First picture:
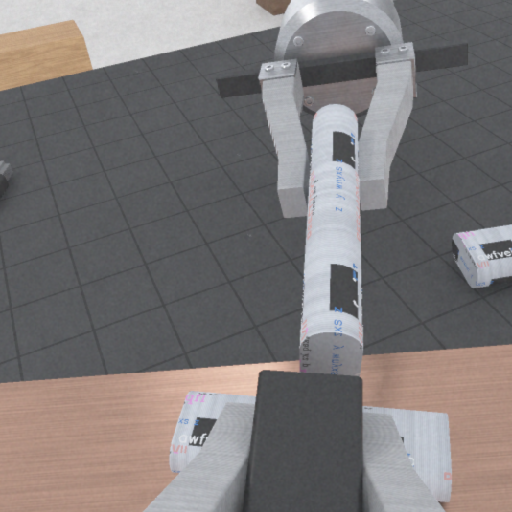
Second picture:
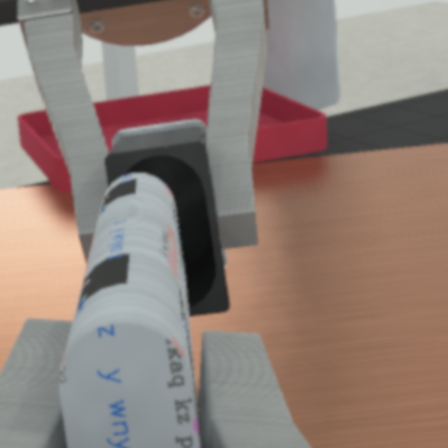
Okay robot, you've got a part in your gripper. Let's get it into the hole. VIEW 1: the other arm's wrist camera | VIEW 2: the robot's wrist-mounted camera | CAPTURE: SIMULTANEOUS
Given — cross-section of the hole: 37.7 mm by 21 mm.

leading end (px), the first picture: [330, 367]
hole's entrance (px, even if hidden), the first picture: [308, 408]
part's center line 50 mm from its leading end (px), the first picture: [332, 235]
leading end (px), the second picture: [143, 245]
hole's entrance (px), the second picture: [166, 233]
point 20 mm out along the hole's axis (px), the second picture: [165, 249]
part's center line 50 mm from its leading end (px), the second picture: [140, 317]
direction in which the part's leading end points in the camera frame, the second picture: [0.08, -0.07, 0.99]
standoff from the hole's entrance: 12 mm
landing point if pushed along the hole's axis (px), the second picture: [145, 235]
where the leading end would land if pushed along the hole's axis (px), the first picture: [328, 409]
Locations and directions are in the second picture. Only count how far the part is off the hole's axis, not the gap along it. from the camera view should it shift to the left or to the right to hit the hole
to the right
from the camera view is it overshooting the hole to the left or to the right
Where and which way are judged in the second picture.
to the left
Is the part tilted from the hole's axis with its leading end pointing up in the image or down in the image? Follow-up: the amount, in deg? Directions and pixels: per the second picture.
up, 4°
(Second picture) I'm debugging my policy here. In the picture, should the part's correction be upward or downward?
Upward
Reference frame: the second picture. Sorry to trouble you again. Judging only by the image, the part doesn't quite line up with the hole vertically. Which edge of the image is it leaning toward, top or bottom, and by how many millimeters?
Bottom, 1 mm
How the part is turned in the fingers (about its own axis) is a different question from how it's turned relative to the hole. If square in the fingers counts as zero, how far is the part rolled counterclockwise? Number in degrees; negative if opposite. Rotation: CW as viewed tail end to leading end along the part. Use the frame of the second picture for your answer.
11
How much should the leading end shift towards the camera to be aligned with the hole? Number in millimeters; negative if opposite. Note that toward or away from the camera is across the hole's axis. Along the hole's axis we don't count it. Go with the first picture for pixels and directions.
0
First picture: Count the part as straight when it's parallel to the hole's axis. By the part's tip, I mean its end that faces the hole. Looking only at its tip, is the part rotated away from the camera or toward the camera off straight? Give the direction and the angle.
Toward the camera, 4°
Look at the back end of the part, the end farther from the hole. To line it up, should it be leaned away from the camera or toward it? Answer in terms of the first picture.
Toward it
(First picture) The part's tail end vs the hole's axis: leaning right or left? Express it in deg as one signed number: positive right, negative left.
-1
